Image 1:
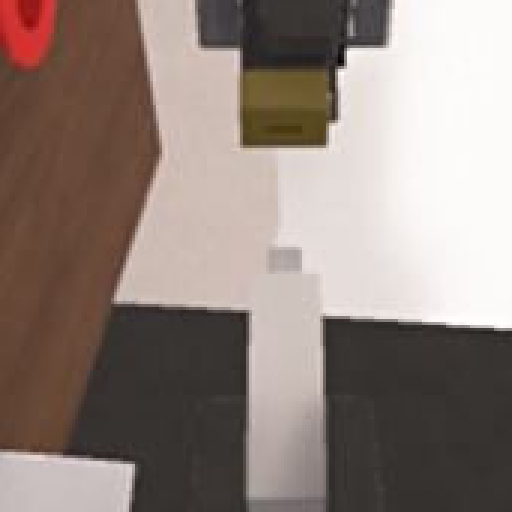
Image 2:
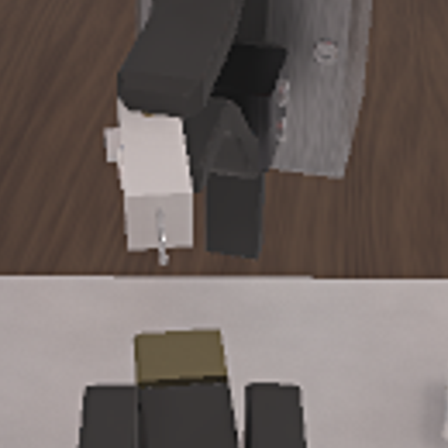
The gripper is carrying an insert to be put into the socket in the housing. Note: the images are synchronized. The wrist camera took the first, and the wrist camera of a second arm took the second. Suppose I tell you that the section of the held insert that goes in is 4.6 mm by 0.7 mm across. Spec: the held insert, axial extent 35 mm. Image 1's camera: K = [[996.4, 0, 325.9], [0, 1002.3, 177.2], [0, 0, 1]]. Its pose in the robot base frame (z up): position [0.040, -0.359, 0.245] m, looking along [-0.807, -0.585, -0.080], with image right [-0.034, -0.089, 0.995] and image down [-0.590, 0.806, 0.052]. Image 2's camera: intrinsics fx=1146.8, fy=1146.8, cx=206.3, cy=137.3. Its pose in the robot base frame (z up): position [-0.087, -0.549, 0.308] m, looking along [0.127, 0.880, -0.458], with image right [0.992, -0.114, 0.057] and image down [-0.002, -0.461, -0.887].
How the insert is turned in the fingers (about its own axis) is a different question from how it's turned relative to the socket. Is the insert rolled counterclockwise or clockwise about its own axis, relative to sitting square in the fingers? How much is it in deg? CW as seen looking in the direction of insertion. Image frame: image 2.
0 deg
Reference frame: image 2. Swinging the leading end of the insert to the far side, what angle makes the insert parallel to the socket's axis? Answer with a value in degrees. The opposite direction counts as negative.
0
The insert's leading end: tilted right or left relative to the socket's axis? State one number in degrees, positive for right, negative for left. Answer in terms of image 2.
0
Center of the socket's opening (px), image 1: [284, 129]
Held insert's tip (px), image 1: [285, 248]
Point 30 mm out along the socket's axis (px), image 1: [285, 312]
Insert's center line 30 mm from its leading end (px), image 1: [286, 468]
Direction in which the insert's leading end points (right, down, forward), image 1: [-0.03, -0.81, 0.59]
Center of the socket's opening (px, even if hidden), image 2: [177, 372]
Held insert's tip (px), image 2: [163, 252]
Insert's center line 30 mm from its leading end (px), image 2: [148, 120]
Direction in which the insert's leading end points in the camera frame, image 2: [0.11, 0.56, -0.82]
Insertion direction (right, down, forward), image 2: [0.11, 0.56, -0.82]
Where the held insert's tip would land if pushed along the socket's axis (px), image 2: [177, 372]
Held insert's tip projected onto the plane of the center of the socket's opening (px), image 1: [284, 129]
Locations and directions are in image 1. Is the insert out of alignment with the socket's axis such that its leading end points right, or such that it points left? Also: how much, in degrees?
0 deg
